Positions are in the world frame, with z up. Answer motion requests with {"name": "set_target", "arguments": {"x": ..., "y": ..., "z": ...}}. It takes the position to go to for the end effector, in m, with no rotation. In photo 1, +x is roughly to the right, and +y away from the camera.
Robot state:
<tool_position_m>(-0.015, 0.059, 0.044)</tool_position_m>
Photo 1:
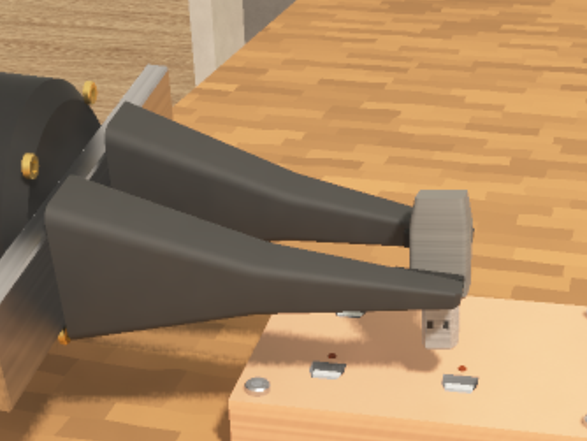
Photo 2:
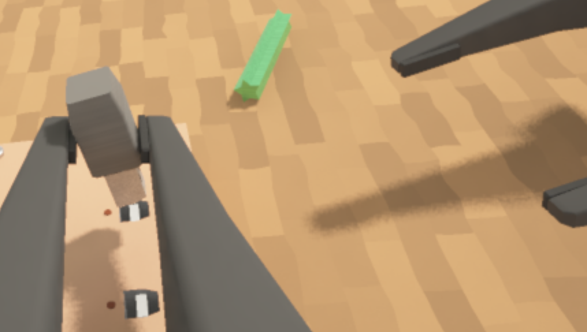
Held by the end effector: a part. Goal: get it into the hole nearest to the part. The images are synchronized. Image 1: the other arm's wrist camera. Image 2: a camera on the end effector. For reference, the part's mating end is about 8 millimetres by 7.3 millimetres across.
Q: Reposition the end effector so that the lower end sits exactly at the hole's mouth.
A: {"name": "set_target", "arguments": {"x": -0.010, "y": 0.058, "z": 0.034}}

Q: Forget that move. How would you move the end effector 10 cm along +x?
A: {"name": "set_target", "arguments": {"x": 0.085, "y": 0.059, "z": 0.044}}
